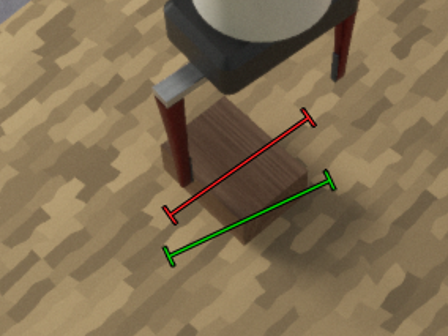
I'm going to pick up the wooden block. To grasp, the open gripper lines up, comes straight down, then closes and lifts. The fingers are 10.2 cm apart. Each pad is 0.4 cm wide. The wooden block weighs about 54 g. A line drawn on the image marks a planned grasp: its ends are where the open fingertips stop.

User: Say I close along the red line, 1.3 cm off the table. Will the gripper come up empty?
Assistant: No
